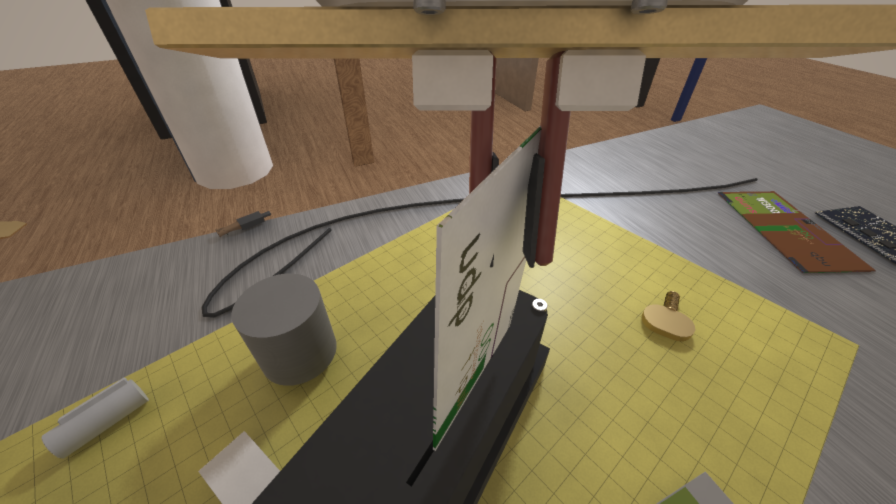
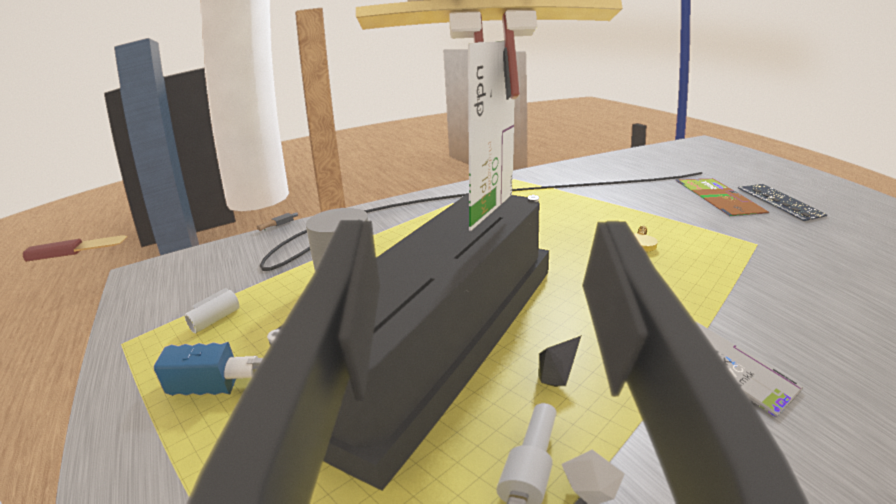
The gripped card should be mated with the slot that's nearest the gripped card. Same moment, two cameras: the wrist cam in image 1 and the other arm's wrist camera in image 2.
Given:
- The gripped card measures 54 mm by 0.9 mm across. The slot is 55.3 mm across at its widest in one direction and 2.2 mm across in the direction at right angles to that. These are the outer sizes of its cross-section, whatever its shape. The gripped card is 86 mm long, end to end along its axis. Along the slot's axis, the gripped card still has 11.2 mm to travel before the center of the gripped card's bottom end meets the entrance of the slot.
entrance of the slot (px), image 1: [455, 410]
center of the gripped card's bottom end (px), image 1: [476, 379]
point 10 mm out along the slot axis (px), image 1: [455, 396]
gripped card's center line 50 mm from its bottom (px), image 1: [493, 281]
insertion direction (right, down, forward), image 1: [0.00, 0.75, 0.66]
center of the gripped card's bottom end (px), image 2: [492, 211]
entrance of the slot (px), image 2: [480, 236]
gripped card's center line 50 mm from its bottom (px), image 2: [493, 115]
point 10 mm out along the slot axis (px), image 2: [480, 218]
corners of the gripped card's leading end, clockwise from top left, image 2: [470, 229], [509, 195], [511, 195], [472, 229]
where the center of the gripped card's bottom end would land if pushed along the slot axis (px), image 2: [492, 230]
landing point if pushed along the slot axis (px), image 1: [475, 395]
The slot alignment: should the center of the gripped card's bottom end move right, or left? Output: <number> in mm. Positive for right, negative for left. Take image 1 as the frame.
-7
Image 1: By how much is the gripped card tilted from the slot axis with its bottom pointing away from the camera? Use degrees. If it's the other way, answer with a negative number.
+1
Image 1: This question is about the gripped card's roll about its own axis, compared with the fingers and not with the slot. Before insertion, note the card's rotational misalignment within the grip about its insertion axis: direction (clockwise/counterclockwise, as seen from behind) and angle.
Clockwise, 30°
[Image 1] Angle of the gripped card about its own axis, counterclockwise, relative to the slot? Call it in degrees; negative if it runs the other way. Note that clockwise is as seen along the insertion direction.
+1
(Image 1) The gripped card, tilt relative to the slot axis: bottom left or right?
left
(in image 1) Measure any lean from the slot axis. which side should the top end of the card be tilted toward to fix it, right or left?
left
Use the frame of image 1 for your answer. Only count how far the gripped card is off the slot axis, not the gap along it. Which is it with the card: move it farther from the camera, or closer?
Move it closer to the camera, 6 mm.
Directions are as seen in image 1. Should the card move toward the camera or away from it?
toward
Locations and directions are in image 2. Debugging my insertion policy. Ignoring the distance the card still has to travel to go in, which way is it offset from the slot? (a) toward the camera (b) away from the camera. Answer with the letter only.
b
